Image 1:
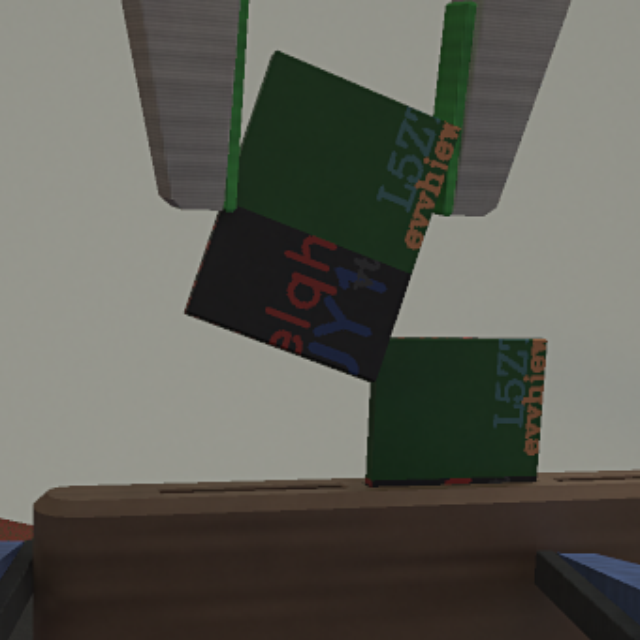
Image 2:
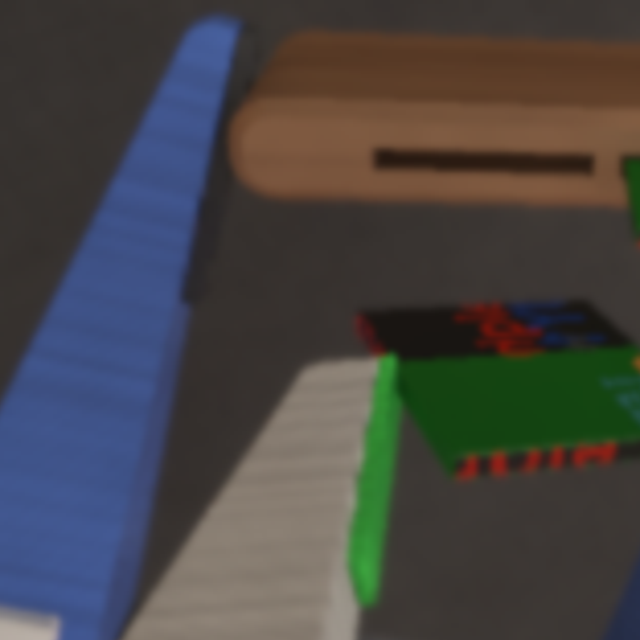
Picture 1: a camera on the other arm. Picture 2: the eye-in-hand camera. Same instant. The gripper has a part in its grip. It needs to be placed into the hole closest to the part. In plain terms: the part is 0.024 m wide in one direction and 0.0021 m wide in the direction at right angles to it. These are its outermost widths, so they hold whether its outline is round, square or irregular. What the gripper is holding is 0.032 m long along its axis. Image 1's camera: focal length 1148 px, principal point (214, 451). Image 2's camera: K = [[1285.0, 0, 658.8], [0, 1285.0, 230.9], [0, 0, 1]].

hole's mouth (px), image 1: (254, 488)
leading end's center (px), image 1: (280, 348)
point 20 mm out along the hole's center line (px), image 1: (259, 330)
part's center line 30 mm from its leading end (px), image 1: (362, 107)
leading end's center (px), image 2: (475, 313)
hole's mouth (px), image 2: (484, 162)
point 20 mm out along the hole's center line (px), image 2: (477, 237)
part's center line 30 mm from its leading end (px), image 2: (588, 442)
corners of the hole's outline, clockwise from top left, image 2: (372, 148), (594, 155), (593, 176), (372, 170)
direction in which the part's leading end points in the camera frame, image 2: [-0.43, -0.29, 0.85]
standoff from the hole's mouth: 18.6 mm
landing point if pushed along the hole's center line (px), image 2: (481, 237)
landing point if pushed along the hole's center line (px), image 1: (274, 504)
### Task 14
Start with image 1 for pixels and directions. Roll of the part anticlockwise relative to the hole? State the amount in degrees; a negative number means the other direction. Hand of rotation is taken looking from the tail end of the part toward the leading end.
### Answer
-5
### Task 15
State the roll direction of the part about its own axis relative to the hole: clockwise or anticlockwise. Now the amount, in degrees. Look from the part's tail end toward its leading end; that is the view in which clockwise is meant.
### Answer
clockwise, 5°
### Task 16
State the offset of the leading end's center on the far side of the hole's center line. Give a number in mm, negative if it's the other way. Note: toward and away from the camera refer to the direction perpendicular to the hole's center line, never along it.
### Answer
-8.7
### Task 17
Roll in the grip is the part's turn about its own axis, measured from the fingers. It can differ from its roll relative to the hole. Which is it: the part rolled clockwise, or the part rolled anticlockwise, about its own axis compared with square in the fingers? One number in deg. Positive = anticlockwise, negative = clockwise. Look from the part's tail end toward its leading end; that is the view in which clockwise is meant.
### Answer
-11
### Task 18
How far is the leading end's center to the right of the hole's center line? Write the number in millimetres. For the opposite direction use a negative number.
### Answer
2.6
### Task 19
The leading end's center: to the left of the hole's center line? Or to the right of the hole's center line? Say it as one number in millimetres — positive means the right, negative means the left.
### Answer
2.6
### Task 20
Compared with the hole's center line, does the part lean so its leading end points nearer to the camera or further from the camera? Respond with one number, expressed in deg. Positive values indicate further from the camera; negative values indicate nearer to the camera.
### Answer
-12
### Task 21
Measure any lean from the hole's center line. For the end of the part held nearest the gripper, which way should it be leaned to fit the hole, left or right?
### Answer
left
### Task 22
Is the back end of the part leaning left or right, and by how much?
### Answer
Right, 17°
